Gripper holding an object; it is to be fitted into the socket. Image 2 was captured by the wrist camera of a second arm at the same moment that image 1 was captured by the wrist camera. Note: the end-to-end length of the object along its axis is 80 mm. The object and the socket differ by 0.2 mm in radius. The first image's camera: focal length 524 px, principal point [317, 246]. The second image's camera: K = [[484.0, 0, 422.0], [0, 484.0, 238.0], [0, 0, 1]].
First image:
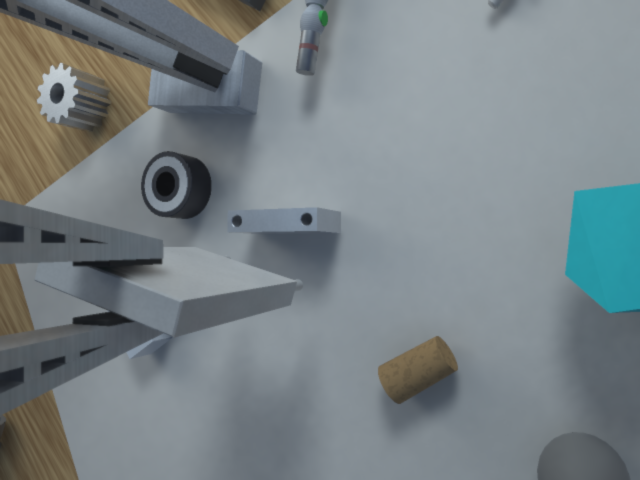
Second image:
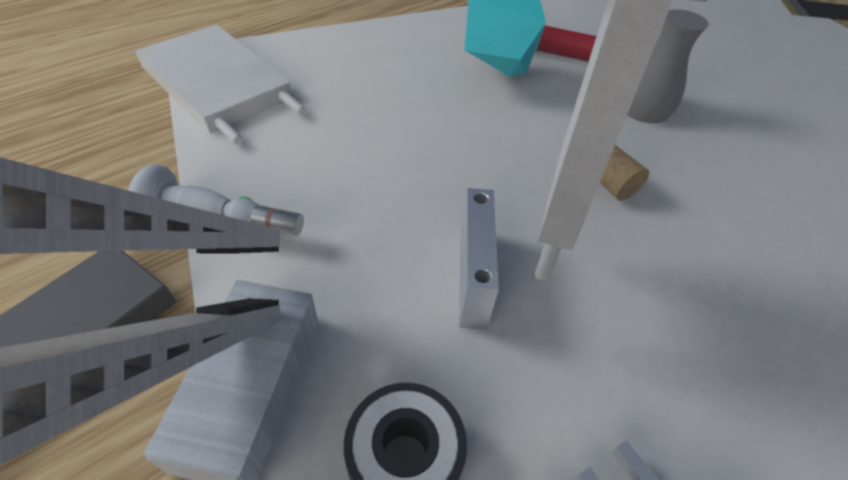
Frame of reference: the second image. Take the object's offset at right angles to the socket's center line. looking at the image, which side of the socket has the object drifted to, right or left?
right
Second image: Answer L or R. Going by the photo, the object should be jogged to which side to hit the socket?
L
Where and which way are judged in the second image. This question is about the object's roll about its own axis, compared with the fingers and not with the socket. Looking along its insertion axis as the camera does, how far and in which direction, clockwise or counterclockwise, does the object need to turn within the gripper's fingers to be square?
It needs to turn 16° counterclockwise in the fingers.
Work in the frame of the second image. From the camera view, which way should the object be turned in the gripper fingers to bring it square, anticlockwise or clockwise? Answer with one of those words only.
anticlockwise
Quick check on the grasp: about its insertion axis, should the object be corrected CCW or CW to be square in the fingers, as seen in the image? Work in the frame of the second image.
CCW
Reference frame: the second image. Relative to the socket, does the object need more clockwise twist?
No.
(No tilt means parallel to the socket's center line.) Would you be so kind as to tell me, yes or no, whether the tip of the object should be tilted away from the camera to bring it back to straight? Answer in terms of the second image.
Yes
